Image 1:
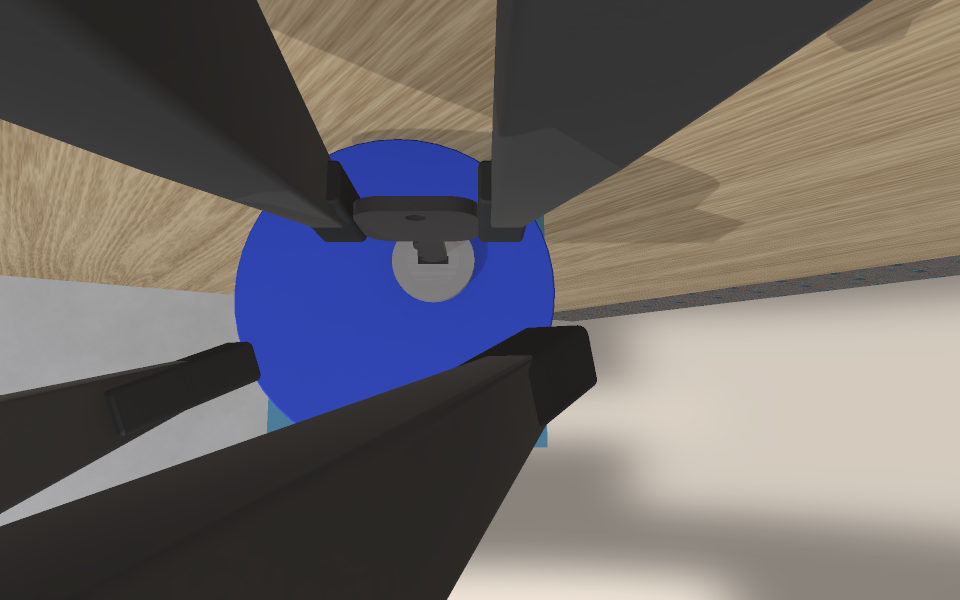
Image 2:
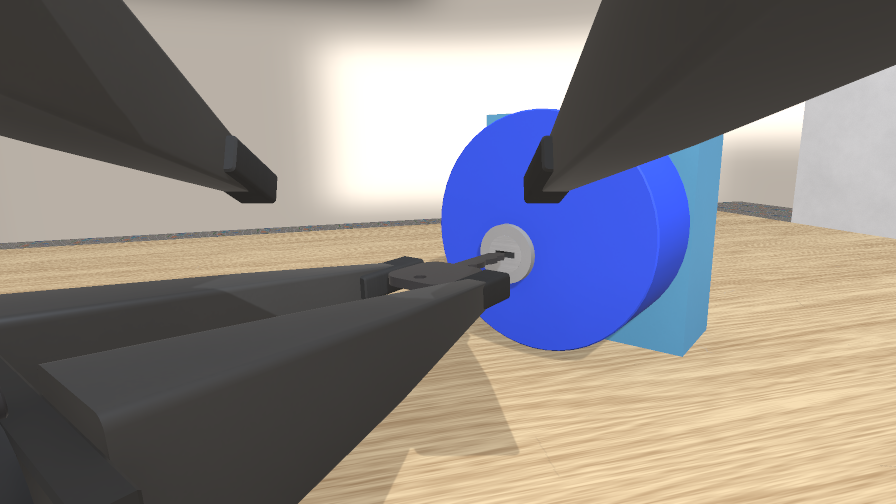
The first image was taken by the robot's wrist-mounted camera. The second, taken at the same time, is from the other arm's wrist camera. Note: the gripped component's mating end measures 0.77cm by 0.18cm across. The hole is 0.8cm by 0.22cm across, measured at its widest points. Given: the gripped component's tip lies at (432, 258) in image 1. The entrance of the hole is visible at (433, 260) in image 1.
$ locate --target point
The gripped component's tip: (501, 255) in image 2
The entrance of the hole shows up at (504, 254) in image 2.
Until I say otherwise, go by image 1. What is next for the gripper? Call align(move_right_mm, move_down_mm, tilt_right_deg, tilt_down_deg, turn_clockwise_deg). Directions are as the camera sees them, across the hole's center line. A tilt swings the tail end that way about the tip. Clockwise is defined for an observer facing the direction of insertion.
align(0.0, 0.0, 0, 0, 0)
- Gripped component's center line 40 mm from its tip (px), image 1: (417, 216)
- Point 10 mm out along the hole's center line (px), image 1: (430, 251)
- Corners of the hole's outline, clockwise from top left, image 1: (417, 255), (448, 255), (448, 264), (417, 264)
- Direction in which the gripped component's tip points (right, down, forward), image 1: [0.00, 0.14, 0.99]
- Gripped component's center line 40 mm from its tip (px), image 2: (428, 278)
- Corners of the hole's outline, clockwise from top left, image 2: (495, 250), (514, 252), (514, 258), (495, 256)
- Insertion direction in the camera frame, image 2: [0.63, -0.17, 0.76]
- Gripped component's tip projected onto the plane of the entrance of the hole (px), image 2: (504, 254)
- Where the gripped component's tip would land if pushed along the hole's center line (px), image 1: (433, 260)
